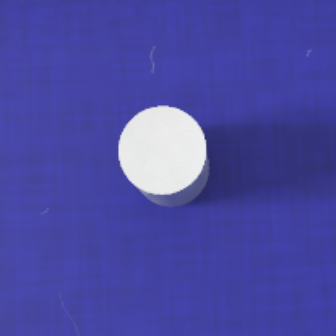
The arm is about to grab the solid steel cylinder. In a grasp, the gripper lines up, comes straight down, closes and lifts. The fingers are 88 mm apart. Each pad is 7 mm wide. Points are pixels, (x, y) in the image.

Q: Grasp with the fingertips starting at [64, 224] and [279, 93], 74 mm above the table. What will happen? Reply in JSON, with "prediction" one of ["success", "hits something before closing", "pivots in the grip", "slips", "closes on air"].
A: {"prediction": "success"}
